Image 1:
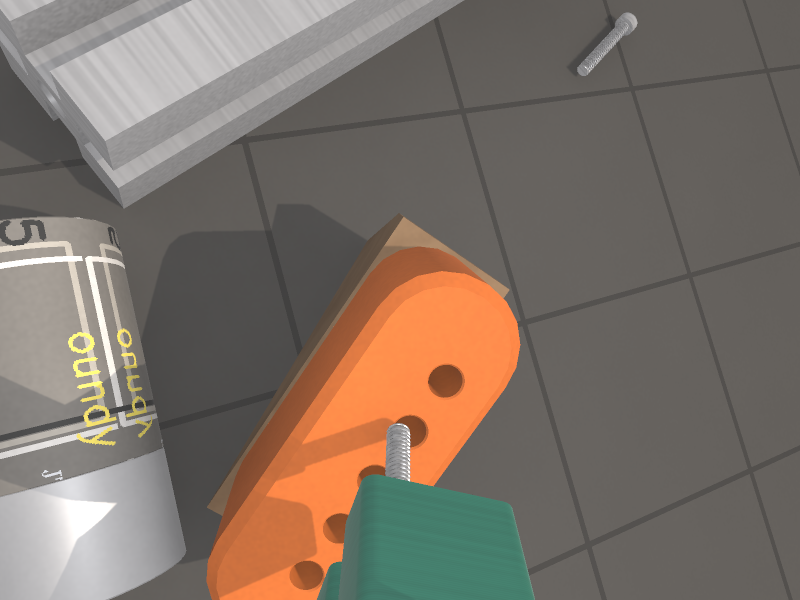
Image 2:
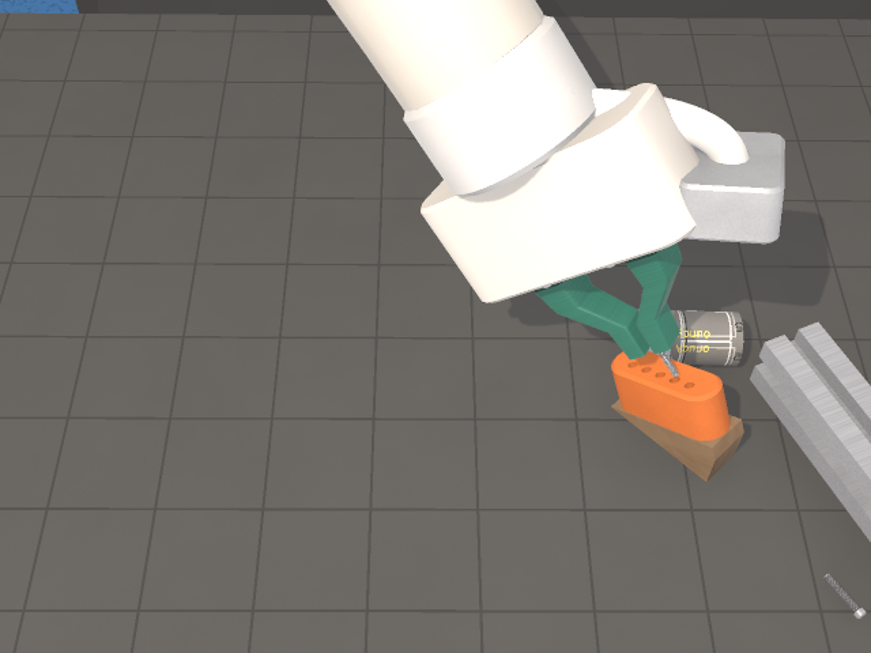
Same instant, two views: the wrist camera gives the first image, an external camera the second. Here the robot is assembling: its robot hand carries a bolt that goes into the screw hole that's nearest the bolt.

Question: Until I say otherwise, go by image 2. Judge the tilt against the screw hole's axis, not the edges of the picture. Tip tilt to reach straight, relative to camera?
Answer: 10° away from the camera.

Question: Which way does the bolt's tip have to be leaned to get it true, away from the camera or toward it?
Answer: Away

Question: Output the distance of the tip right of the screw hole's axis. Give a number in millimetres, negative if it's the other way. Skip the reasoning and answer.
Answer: 1

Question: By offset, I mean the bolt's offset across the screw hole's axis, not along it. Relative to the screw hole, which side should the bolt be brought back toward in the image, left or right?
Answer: Left

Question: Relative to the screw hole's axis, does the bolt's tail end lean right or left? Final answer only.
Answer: Left

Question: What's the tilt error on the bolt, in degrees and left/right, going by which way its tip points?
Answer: 17° right

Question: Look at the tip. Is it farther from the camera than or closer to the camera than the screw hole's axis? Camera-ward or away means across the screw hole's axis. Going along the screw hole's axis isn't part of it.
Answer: Farther
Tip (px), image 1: [398, 431]
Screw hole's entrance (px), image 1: [409, 432]
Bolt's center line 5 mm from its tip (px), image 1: [397, 460]
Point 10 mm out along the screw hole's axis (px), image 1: [419, 470]
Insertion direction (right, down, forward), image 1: [-0.10, -0.22, 0.97]
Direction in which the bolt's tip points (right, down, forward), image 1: [0.01, -0.52, 0.85]
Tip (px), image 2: [676, 375]
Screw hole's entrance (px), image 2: [674, 379]
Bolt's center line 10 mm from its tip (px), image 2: [665, 357]
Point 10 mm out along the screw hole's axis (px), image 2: [670, 361]
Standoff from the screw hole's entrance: 1 mm
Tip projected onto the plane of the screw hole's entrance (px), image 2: [676, 377]
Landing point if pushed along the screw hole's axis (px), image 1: [397, 427]
